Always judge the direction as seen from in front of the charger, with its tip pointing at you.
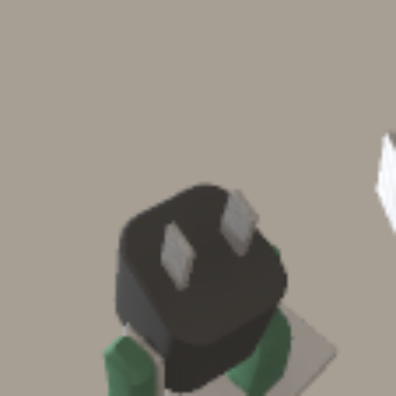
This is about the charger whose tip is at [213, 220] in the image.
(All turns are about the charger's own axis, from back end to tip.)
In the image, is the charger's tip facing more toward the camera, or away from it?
Toward
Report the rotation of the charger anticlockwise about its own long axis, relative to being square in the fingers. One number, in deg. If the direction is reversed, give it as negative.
-12
